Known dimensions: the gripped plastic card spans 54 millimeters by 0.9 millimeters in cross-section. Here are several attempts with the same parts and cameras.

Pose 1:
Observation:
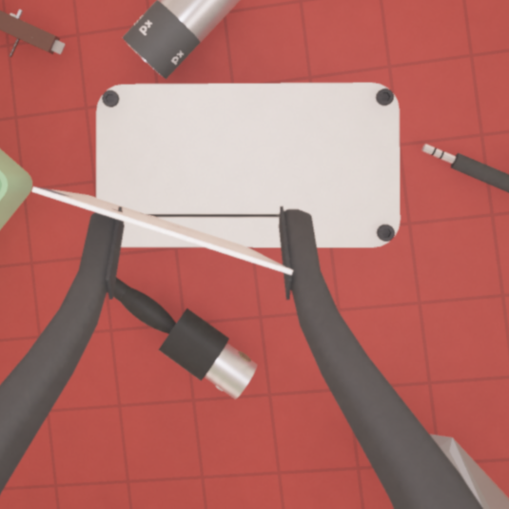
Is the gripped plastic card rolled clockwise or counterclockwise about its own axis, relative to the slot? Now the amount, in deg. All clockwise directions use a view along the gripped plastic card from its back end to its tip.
18 degrees clockwise

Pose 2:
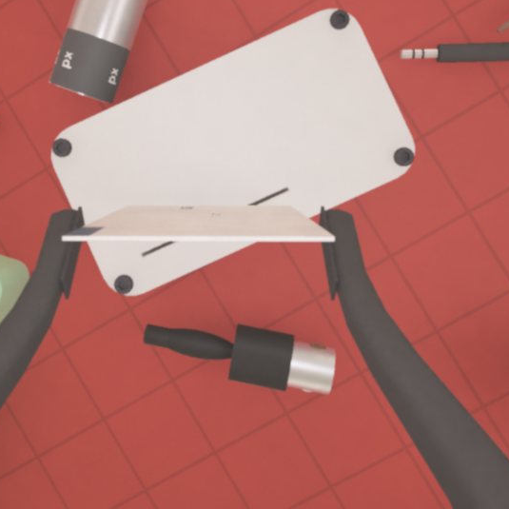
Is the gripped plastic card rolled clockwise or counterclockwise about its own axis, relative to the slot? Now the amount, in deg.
24 degrees clockwise

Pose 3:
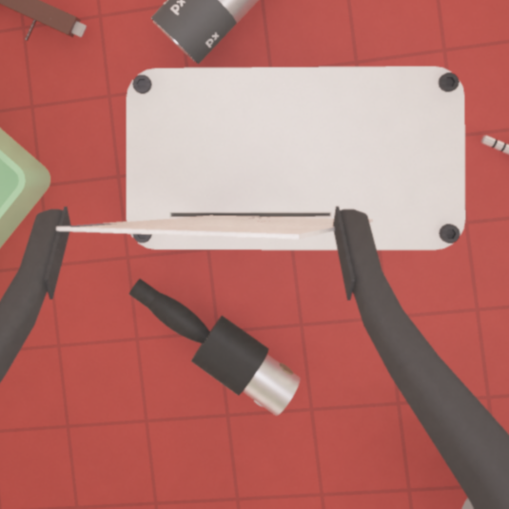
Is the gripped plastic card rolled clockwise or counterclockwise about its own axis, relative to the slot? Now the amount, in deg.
0 degrees

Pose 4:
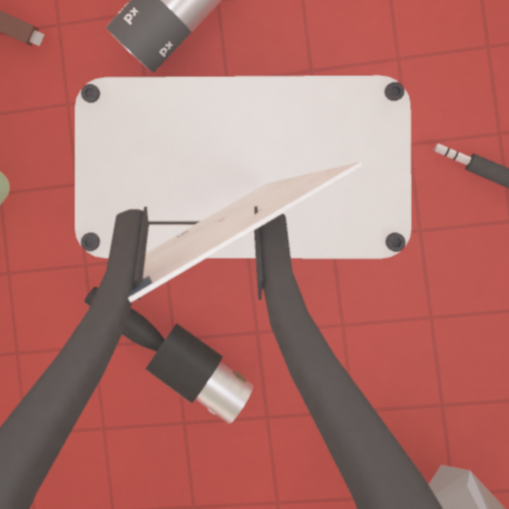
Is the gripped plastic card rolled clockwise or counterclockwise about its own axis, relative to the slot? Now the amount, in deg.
29 degrees counterclockwise

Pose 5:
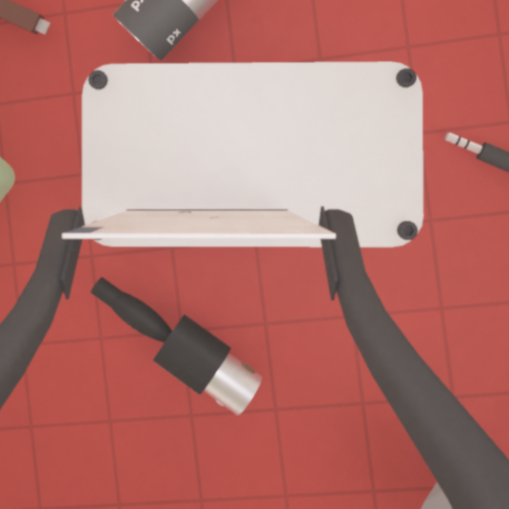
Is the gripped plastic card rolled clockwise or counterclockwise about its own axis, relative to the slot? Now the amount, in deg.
0 degrees

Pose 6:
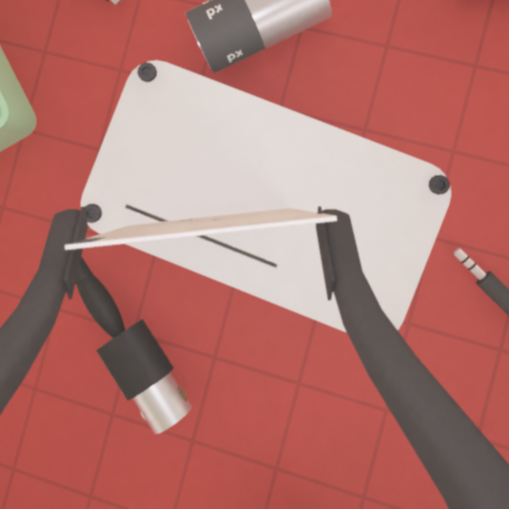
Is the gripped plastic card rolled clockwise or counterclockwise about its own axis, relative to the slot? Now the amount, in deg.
28 degrees counterclockwise

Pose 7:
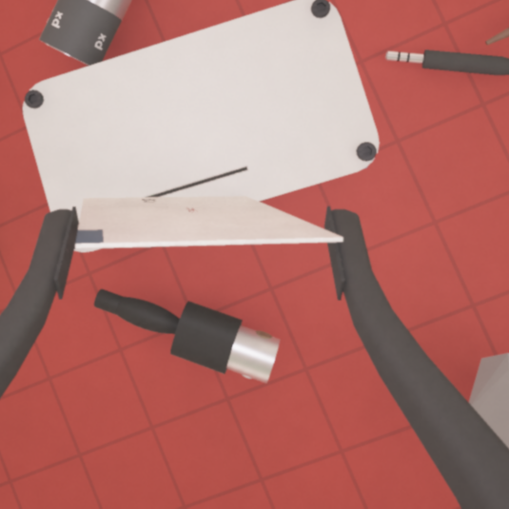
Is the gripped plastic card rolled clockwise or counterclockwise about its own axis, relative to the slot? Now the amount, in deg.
17 degrees clockwise
